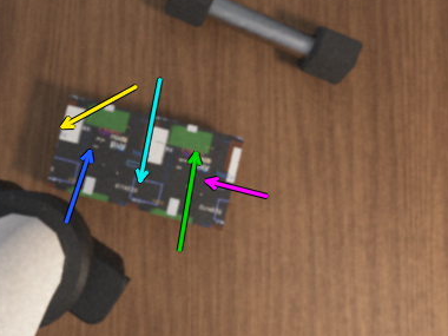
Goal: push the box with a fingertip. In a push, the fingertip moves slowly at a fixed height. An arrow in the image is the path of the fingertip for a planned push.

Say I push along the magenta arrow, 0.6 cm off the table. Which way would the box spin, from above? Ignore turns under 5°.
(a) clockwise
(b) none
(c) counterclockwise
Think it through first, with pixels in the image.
The push goes from (266, 196) to (206, 181).
In the image, it goes mostly left.
The center of mass is at (144, 163).
The push's line passes through the center of mass.
Pushing left, through the center of mass, slides it with almost no turn.
Answer: b
